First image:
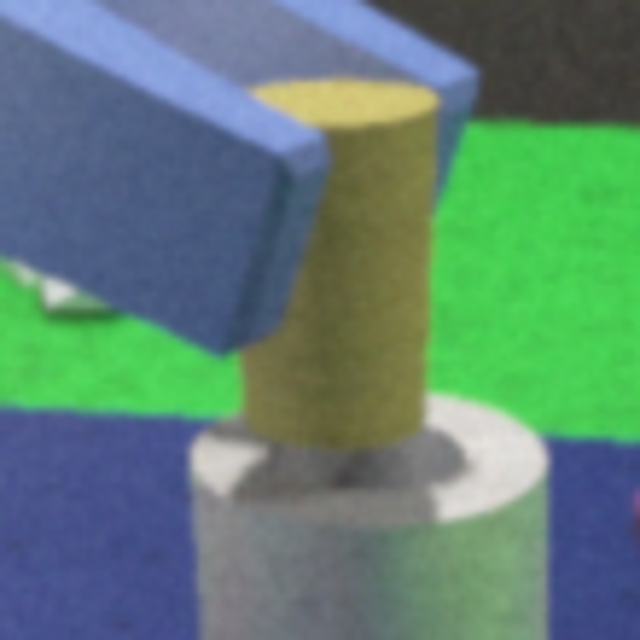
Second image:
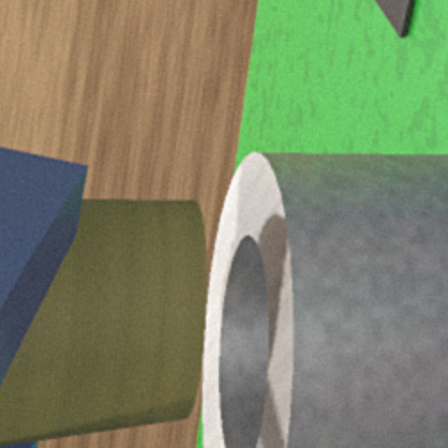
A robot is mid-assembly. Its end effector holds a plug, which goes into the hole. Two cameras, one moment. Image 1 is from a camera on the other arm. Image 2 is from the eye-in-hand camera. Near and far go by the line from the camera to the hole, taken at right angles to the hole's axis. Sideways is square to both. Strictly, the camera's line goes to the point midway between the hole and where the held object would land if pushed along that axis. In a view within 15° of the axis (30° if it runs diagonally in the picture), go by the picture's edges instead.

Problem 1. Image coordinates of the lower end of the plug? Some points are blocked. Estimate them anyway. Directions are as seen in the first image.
x=333, y=416

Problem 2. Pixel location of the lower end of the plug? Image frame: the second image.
x=188, y=305

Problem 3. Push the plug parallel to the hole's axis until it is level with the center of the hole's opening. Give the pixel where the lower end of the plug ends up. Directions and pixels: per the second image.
x=252, y=302

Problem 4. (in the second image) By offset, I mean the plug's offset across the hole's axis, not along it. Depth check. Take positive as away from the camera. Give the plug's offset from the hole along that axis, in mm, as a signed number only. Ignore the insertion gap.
-2.6

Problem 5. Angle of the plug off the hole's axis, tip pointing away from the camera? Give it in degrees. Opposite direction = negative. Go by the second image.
-1

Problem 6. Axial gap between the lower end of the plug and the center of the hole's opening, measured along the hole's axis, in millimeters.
4.3 mm

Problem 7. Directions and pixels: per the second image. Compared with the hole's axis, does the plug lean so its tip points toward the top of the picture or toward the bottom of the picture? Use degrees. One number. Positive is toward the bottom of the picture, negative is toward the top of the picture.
-1

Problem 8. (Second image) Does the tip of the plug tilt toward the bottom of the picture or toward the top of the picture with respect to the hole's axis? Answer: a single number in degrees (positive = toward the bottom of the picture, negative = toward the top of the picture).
-1

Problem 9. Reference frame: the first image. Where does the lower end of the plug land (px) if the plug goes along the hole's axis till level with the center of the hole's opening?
x=335, y=470

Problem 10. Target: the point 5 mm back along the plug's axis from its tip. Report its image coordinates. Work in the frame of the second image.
x=110, y=310

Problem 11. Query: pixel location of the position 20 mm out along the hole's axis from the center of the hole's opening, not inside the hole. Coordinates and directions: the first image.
x=357, y=204

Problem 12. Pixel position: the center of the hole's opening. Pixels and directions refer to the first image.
x=364, y=452

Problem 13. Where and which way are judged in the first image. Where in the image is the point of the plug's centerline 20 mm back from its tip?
x=329, y=159

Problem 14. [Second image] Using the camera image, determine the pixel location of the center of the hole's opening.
x=242, y=348
